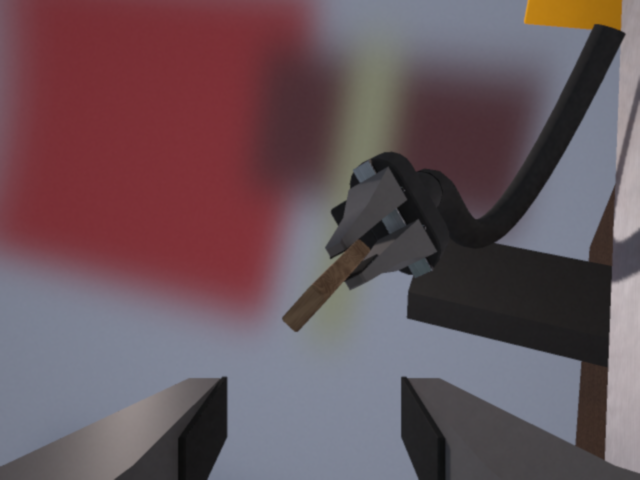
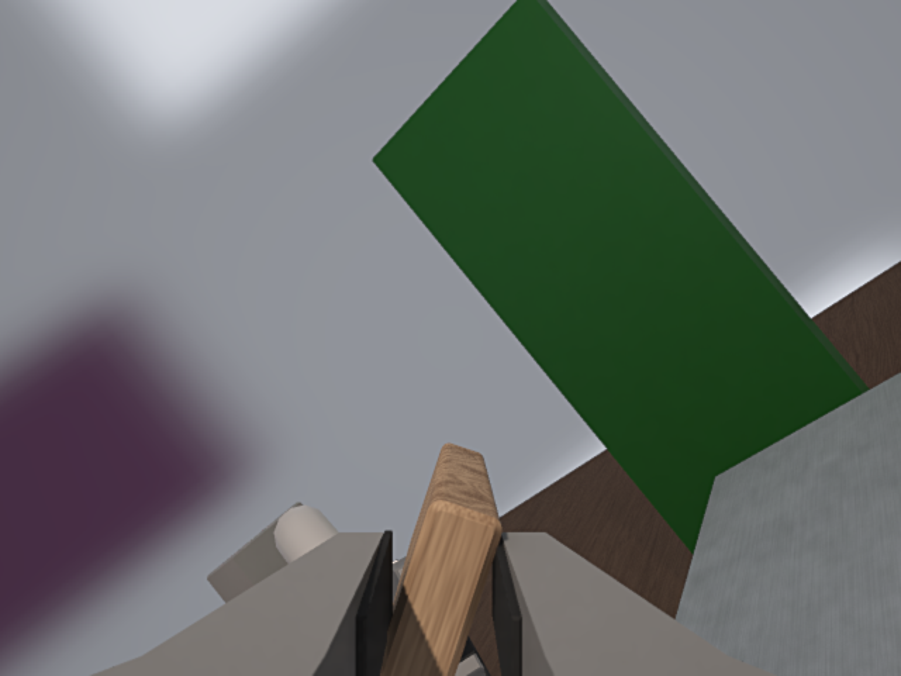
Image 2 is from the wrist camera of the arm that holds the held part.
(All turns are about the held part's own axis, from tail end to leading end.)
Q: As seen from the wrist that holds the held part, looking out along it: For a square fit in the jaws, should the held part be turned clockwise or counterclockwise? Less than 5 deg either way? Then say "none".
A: Counterclockwise
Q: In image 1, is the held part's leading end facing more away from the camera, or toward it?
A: Toward
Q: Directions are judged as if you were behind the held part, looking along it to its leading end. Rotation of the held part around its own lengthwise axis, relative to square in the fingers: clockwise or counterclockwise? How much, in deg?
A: 18 deg clockwise
